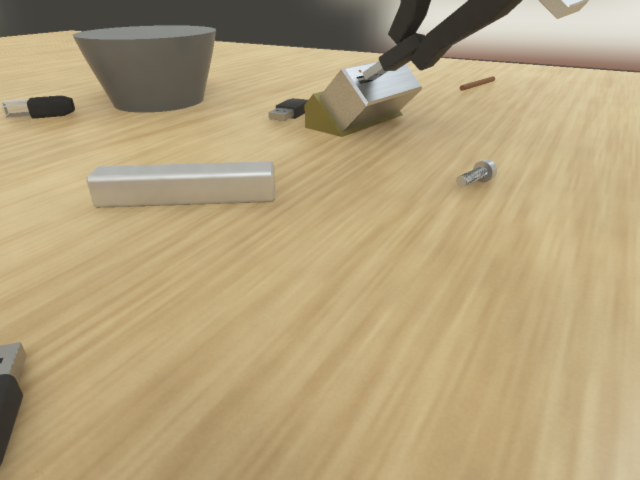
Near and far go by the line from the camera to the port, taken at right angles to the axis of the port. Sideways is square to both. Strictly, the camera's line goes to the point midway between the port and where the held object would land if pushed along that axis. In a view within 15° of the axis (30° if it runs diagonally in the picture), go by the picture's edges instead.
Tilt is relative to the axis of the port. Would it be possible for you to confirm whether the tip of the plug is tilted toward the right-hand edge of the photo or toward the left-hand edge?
It is tilted toward the left-hand edge.

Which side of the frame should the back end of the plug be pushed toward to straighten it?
Left

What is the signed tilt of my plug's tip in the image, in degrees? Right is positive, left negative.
-14.6°
